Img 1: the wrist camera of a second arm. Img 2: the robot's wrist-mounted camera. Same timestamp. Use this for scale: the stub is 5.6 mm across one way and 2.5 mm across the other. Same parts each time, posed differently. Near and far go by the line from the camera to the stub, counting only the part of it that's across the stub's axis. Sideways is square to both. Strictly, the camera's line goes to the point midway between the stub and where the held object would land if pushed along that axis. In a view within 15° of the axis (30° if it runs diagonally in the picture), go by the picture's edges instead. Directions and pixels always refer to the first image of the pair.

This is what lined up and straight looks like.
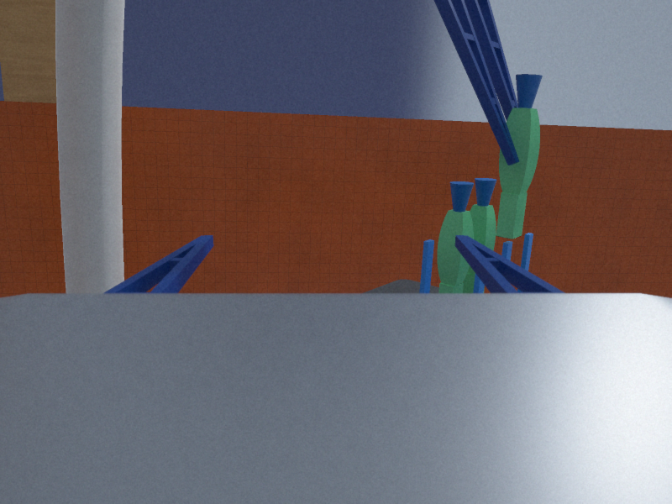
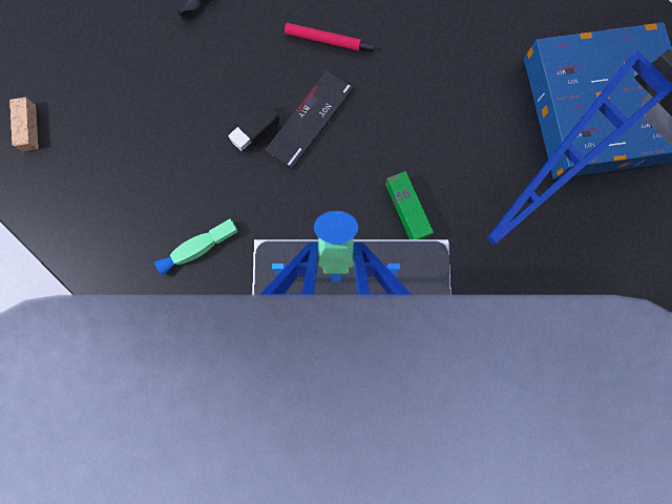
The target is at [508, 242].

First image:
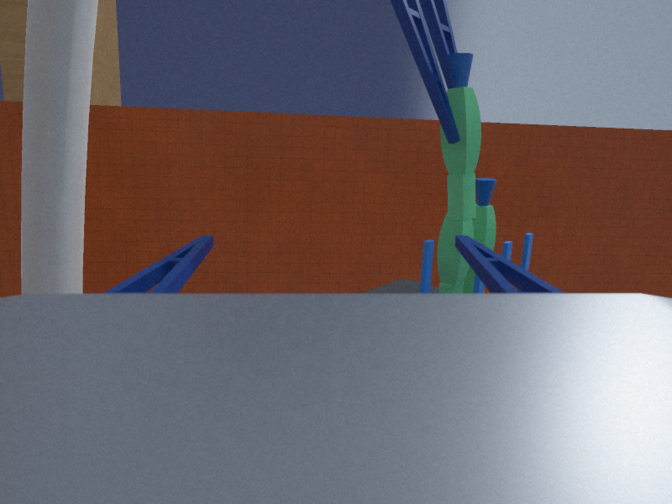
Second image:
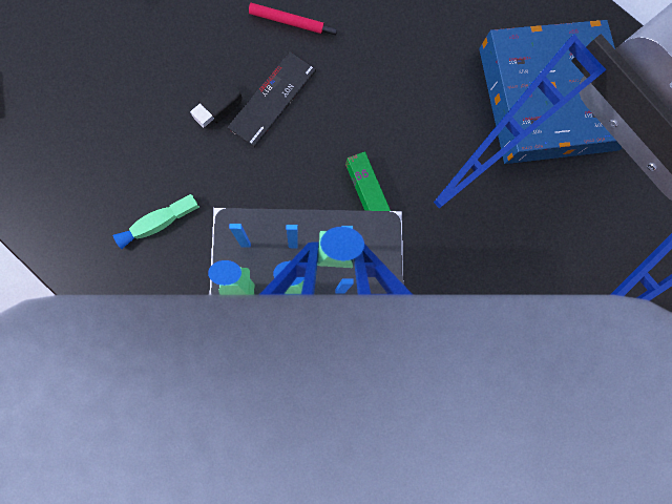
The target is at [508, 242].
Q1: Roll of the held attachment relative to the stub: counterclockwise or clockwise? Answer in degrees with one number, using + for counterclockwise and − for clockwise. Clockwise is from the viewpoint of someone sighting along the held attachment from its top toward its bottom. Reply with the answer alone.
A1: -3.3
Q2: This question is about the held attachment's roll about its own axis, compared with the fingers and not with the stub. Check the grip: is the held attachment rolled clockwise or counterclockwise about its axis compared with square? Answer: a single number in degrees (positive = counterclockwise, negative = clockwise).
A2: -3.8
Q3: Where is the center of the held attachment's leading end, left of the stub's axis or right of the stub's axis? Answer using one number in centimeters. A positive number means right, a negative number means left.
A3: -2.2

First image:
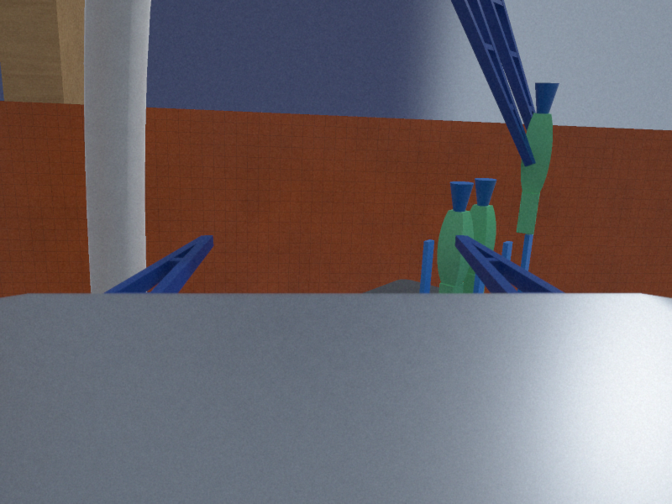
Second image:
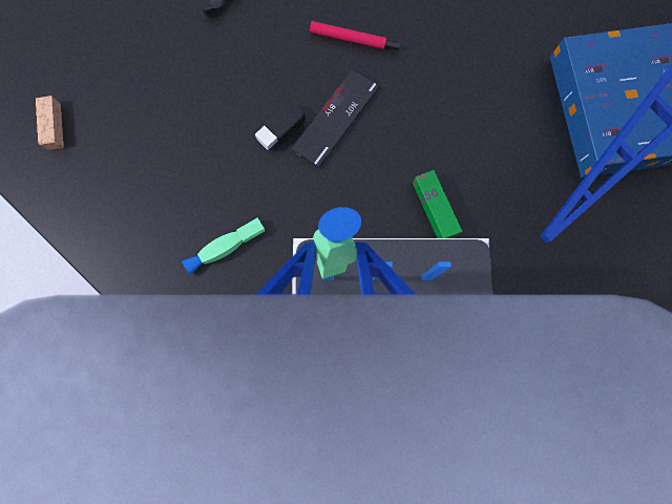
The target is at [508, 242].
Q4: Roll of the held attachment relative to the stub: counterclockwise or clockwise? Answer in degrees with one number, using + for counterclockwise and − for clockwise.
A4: 18.3
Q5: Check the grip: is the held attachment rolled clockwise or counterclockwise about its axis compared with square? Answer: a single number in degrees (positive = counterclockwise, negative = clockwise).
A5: 18.3
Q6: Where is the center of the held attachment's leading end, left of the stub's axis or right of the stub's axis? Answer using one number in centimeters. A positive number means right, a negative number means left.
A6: 0.8

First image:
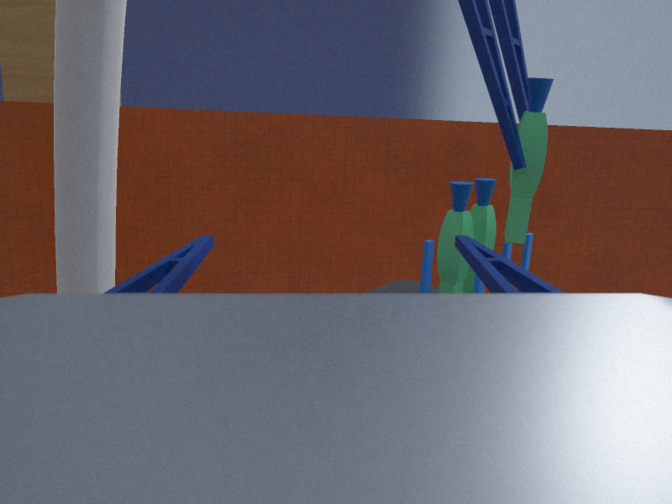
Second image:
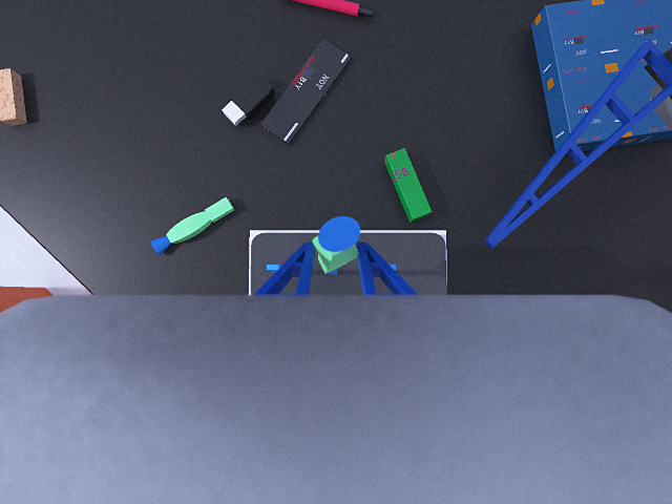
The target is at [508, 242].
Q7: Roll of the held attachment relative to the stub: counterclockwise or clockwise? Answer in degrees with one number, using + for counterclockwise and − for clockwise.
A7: 26.6
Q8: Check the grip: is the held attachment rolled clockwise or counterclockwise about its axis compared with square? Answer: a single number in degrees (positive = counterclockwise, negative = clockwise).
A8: 26.7
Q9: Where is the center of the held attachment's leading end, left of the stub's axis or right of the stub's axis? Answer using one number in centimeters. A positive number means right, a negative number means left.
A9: 0.3
